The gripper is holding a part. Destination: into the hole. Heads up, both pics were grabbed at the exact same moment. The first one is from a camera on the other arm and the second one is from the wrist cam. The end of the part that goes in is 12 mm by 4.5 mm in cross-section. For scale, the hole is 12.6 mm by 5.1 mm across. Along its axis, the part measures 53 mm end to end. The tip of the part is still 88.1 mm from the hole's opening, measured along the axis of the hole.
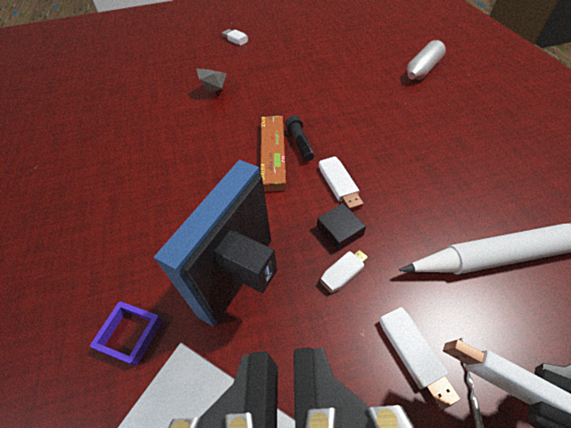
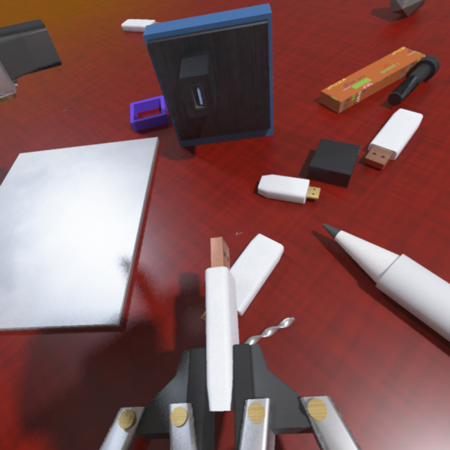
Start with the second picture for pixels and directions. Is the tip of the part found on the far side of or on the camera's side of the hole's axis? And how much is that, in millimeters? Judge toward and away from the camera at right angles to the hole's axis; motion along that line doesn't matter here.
far side, 5.0 mm

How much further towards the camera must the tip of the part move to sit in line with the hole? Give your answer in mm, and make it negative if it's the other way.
5.0

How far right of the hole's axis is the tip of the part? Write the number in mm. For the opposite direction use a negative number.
10.8

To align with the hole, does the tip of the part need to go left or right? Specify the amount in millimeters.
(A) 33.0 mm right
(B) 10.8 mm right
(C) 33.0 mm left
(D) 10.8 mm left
D

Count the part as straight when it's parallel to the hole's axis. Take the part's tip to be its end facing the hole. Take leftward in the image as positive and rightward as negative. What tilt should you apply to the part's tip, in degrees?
-2°

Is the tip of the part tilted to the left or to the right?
The tip is tilted to the left.

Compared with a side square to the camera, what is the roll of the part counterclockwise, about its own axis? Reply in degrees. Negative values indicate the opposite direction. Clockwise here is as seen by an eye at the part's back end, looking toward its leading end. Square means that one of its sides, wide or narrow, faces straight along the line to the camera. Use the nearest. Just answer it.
13

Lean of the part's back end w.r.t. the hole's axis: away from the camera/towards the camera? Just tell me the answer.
away

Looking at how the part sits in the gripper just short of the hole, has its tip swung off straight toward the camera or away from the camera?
Its tip has swung 8° toward the camera.
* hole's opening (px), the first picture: (268, 272)
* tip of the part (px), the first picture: (449, 345)
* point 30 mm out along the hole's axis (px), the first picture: (322, 298)
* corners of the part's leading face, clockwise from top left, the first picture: (444, 342), (457, 338), (454, 348), (441, 351)
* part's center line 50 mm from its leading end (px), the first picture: (565, 408)
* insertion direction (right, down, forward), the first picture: [-0.87, -0.36, 0.32]
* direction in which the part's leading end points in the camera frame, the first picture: [-0.87, -0.45, 0.20]
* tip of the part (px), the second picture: (219, 243)
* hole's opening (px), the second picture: (198, 97)
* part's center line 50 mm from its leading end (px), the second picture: (225, 396)
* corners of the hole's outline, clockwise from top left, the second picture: (190, 86), (200, 85), (205, 107), (196, 108)
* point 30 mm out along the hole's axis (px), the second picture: (196, 133)
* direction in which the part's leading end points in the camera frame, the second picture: [-0.04, -0.89, 0.45]
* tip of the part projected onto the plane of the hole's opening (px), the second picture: (218, 106)
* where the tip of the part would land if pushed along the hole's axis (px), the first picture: (278, 263)
